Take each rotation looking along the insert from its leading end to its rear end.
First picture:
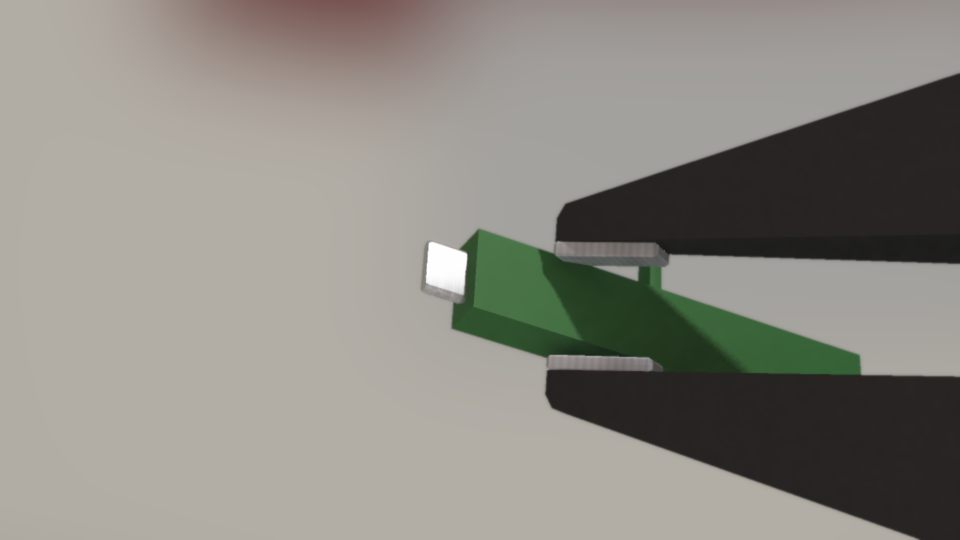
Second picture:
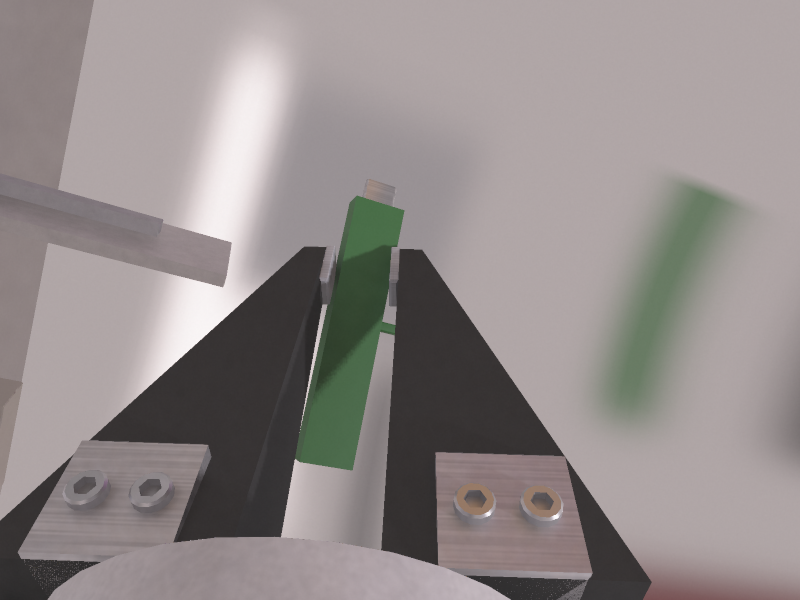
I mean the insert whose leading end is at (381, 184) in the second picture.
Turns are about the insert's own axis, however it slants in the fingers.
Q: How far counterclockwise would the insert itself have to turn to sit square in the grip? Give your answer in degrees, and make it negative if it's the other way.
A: -21

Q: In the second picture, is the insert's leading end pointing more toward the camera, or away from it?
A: Away
